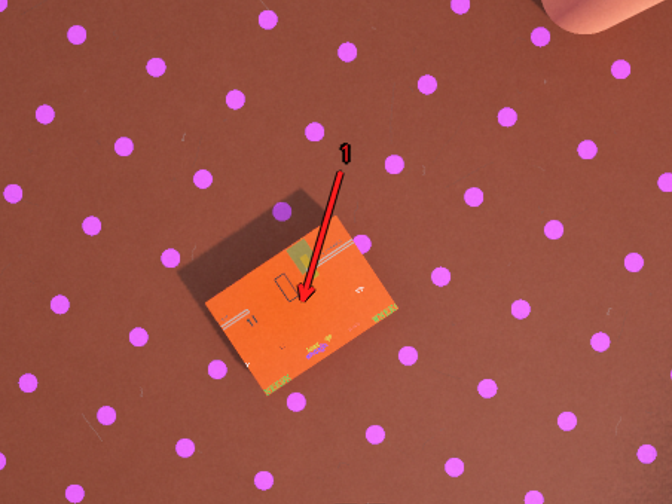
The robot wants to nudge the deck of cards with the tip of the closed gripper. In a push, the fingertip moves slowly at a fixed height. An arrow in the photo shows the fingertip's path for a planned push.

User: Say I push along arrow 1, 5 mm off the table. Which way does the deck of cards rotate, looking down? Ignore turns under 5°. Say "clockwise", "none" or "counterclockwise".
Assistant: clockwise
